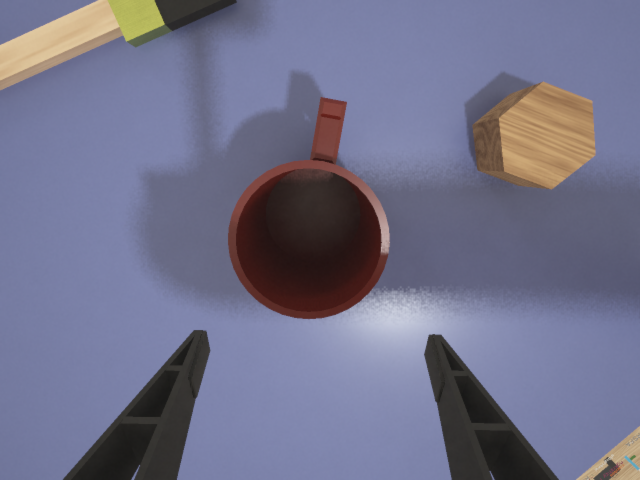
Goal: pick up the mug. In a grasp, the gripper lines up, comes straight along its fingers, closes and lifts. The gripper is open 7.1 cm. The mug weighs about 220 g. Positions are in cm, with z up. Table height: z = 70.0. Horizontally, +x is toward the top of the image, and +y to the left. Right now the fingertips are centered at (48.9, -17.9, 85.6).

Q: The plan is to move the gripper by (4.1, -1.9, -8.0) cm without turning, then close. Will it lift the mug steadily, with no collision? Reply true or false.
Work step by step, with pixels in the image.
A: Open fingertips: (286, 196) and (428, 199)
Their height above the table: 7.6 cm
Way in: clear.
The fingers overlap it by 3.4 cm from their tips.
Width at the pads: 1.1 cm
Once gripped, the pads press on it about 10° from head-on.
Weight: about 220 g
Center of mass: (313, 212)
The pads can hold that.
Answer: true

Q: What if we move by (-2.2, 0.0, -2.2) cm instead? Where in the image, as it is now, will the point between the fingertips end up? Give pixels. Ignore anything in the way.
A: (317, 372)

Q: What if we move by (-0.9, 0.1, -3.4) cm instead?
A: (315, 328)
